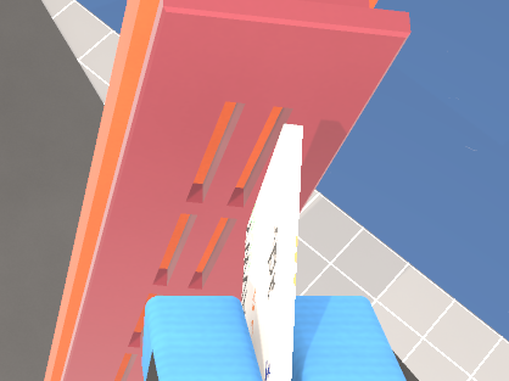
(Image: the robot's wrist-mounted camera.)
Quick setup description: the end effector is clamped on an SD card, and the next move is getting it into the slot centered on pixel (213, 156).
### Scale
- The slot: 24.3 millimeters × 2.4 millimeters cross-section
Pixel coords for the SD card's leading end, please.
(272, 180)

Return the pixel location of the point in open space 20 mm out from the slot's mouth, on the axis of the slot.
(212, 296)

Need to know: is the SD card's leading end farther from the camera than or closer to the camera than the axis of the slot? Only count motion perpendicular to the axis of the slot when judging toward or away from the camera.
closer

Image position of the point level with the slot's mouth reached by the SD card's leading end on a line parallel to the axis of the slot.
(271, 128)

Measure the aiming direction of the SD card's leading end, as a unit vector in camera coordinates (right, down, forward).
[0.14, -0.90, 0.41]

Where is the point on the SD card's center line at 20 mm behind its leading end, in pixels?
(263, 331)

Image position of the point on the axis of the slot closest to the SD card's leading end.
(212, 206)

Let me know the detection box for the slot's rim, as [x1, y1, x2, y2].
[185, 101, 245, 203]

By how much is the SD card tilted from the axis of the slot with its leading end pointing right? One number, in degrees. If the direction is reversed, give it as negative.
3.9

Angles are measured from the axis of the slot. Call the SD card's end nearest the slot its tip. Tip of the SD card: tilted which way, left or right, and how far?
3.9° to the right

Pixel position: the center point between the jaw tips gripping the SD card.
(253, 333)

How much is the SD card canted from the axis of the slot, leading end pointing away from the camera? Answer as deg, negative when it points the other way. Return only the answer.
1.0

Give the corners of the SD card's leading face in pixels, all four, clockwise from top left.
(283, 122), (302, 124), (262, 228), (246, 226)

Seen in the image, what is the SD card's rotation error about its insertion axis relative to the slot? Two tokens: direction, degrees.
anticlockwise 4.5

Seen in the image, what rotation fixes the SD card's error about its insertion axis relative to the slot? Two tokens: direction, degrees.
clockwise 4.5

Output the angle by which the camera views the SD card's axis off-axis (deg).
58.0°
